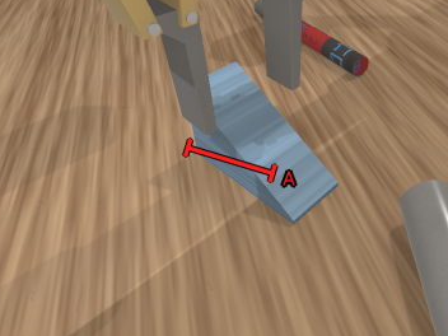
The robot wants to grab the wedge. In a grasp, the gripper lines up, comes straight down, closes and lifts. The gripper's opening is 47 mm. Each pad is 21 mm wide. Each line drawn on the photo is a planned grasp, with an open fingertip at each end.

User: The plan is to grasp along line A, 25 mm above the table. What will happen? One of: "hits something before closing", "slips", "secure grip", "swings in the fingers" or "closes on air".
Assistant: slips
